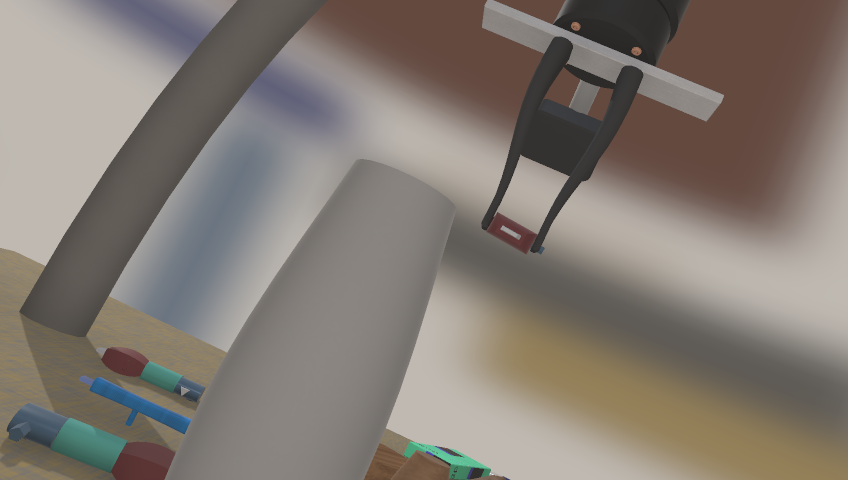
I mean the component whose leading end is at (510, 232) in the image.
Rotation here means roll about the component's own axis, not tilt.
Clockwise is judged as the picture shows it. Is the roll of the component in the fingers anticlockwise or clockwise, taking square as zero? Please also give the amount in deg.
5° clockwise
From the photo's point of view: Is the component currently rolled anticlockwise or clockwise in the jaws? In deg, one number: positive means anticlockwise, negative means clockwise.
-5
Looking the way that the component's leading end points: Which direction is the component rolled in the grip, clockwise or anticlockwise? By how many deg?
5° anticlockwise
